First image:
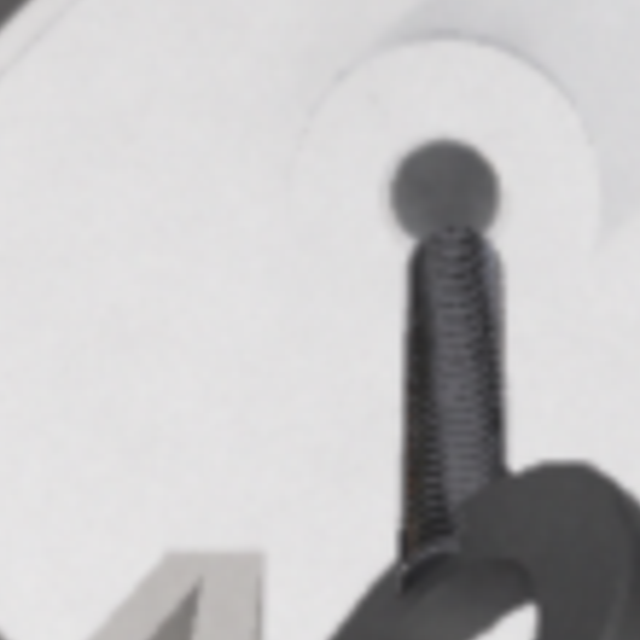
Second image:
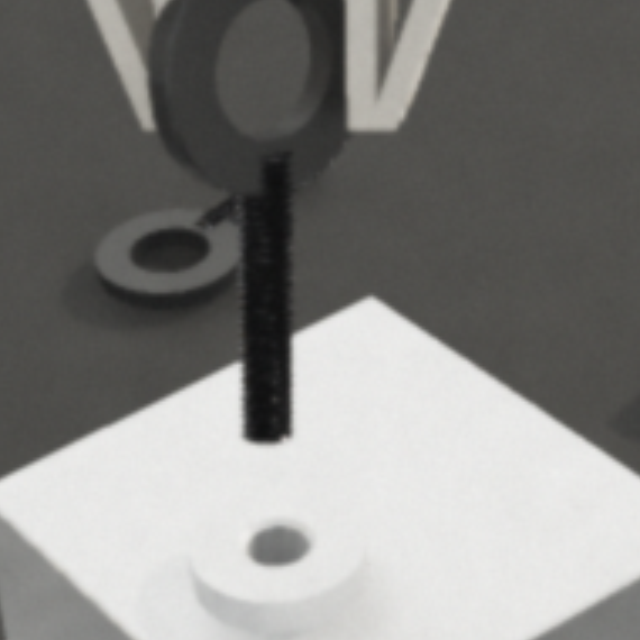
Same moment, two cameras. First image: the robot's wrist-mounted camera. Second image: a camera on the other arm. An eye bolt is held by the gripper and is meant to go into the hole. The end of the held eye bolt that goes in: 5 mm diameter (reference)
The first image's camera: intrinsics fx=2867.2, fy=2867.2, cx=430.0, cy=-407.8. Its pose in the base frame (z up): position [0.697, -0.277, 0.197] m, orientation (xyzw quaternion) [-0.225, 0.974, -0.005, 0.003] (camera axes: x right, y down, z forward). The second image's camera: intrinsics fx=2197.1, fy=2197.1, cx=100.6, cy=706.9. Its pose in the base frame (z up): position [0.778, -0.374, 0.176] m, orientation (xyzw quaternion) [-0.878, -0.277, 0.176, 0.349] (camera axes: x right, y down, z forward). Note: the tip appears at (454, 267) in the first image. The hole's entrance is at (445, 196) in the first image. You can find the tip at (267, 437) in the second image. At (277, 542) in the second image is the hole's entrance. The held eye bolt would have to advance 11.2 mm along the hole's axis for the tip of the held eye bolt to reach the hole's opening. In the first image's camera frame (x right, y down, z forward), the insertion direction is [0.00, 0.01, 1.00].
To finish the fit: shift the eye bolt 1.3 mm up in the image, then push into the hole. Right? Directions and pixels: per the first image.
Not yet. Swing the eye bolt's back end 18° up in the image, pivoting on its tip. Then make that move, and slide it straight in.
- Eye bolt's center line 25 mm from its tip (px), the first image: (455, 589)
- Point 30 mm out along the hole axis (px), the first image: (447, 337)
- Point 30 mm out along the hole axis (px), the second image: (255, 266)
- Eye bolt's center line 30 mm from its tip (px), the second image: (264, 95)
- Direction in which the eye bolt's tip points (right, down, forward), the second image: [0.04, 0.89, 0.45]
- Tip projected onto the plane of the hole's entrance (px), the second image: (274, 533)
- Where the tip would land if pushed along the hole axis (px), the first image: (453, 220)

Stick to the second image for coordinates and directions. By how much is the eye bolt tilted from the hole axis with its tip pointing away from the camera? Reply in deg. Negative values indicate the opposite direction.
-18
